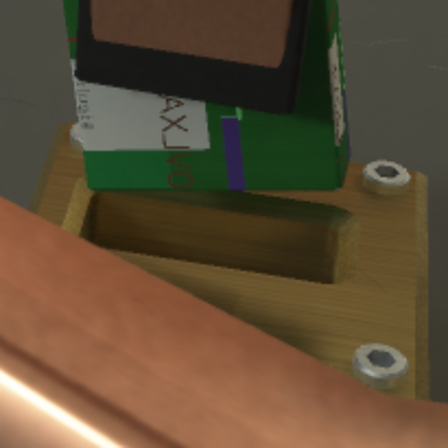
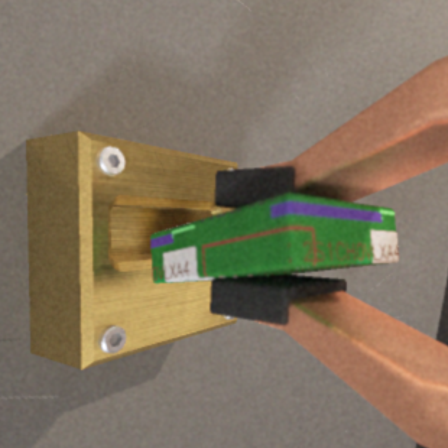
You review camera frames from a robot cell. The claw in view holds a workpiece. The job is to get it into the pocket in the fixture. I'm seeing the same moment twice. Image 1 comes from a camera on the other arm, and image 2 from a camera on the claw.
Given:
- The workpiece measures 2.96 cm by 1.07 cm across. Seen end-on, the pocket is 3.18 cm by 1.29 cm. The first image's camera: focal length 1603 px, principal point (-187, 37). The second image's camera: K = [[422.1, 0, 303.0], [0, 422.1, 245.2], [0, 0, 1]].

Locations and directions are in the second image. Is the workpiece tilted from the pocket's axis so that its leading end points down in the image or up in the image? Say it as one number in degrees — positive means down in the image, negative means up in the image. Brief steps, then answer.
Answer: Leading end at (209, 258)
30 mm back along its center line: (301, 241)
If it were straight, that would be at (321, 266)
The difference has a component of 23.9 px up in the image
At about 5.14 px/mm, that's 23.9 / 5.14 = 4.6 mm
Its rear end leans asin(4.6 / 30) = 9° that way, so its leading end points down in the image
Answer: 9
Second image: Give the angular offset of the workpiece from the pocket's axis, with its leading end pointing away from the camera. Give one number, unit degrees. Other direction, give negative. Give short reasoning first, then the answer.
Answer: If it were straight, the workpiece would be seen about 47° from end-on
It's seen about 35° from end-on
Its rear end leans 47 - 35 = 12° toward the camera, so its leading end points away from the camera
Answer: 12
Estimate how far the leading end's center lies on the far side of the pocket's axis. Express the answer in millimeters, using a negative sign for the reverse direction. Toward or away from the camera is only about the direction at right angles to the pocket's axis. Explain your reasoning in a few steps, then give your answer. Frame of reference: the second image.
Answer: The second image: leading end at (209, 258), pocket at (173, 232)
The first image: leading end at (218, 174), pocket at (210, 224)
Let g be the gap along the axis, d the offset away from the second image's camera, and s the offset downward in the second image
s ≈ 5.7 mm
In the second image it looks 8.3 mm out along the axis: 0.67 g + 0.74 d - 0.03 s = 8.3
In the first image it looks 0.3 mm across the axis (right is positive): 0.99 d - 0.12 s = 0.3
Solving: g = 11.5 mm, d = 1.0 mm
Answer: 1.0
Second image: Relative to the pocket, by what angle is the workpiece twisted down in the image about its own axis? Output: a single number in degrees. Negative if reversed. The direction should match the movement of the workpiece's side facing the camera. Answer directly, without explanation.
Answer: -3
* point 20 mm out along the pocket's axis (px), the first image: (225, 89)
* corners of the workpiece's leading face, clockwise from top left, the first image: (109, 160), (346, 157), (338, 191), (92, 191)
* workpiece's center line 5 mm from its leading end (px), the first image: (214, 136)
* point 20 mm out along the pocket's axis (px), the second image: (236, 234)
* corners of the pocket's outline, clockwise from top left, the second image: (116, 203), (217, 209), (217, 254), (117, 263)
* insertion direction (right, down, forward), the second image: [-0.86, -0.04, 0.51]
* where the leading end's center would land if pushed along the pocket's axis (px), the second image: (175, 255)
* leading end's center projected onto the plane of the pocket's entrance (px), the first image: (209, 252)
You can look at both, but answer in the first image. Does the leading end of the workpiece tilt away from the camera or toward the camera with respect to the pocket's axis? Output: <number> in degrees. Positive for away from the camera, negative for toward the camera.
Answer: -11
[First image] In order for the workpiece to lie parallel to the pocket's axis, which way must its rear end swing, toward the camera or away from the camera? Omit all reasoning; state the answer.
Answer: toward
